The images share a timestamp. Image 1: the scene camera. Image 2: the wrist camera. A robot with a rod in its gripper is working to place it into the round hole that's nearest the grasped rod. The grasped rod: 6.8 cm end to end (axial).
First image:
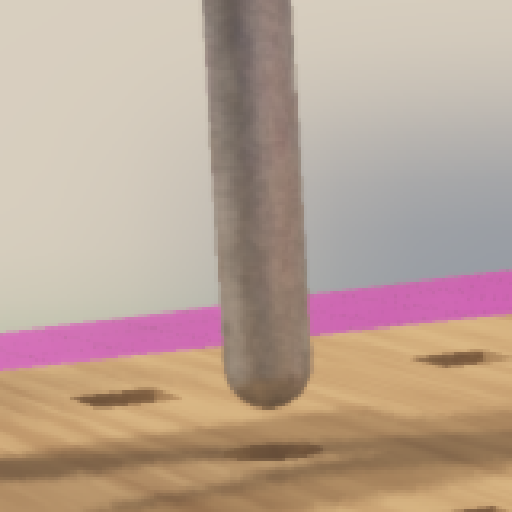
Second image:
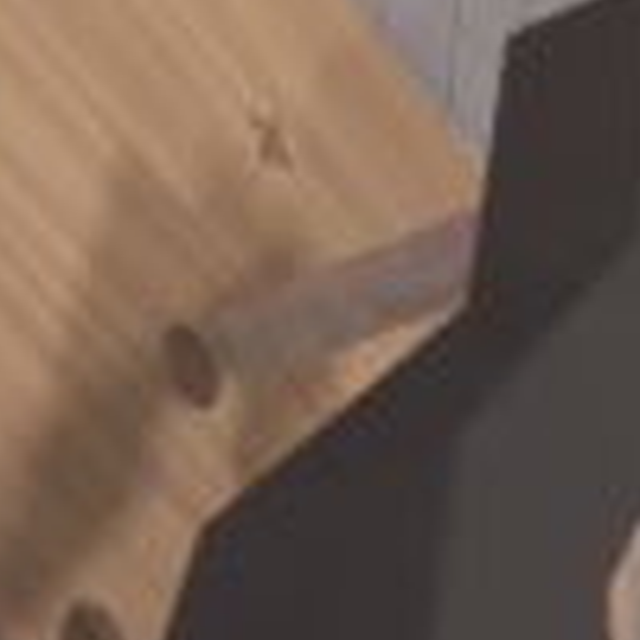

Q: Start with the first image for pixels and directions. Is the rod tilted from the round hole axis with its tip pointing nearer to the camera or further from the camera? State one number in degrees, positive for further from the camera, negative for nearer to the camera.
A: 1
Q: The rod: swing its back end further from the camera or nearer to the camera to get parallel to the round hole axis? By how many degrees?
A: further, 1 deg
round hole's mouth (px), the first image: (273, 451)
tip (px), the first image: (270, 407)
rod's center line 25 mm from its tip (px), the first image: (249, 55)
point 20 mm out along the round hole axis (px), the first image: (258, 171)
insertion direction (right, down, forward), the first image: [0.05, 1.00, 0.07]
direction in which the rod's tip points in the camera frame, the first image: [0.06, 0.99, 0.09]
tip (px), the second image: (223, 353)
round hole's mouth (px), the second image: (191, 366)
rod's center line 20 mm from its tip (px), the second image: (437, 268)
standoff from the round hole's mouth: 3.2 mm
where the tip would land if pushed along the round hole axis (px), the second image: (191, 366)
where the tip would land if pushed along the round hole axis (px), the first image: (272, 452)
